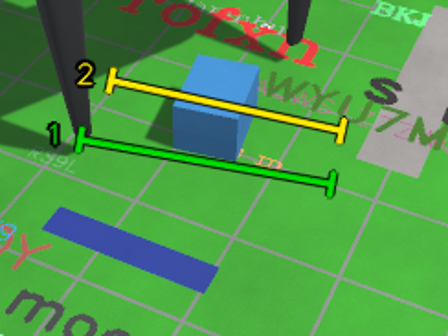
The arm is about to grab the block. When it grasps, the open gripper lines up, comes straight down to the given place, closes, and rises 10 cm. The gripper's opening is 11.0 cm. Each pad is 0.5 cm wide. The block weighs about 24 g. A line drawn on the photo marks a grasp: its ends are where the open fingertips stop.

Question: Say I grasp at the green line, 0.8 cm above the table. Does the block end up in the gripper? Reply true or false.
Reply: false
